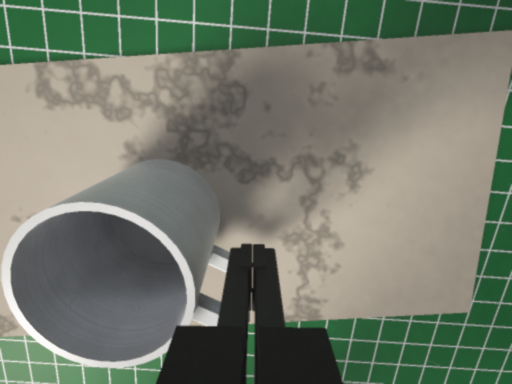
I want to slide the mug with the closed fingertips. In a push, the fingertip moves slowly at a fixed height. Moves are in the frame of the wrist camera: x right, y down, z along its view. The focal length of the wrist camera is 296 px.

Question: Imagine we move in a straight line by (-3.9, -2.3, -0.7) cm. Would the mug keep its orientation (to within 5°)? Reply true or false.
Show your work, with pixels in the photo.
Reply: The push goes from (252, 264) to (169, 219).
In the photo, it goes mostly left.
The center of mass is at (154, 242). Projected to the push's height, it's at (136, 267).
The push's line passes above the center of mass.
Pushing left, above the center of mass, turns it counterclockwise.
Answer: false

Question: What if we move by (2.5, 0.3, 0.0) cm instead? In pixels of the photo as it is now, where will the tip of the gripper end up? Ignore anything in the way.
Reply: (302, 270)

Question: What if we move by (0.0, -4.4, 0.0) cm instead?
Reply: (252, 175)
